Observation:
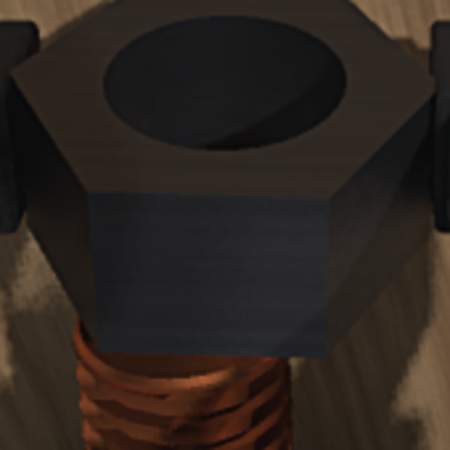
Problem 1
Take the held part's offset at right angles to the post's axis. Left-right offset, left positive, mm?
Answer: -4.6 mm
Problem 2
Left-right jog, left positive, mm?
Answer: 4.6 mm
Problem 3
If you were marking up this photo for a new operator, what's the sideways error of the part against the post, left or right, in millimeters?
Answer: Right, 4.6 mm
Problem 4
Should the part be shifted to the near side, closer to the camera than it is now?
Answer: Yes
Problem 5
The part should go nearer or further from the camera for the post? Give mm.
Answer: Nearer, 4.8 mm.
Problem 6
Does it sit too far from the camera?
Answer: Yes.
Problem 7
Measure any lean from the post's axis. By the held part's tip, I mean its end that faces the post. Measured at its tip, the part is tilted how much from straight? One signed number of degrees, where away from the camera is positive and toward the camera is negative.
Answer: +7.4°
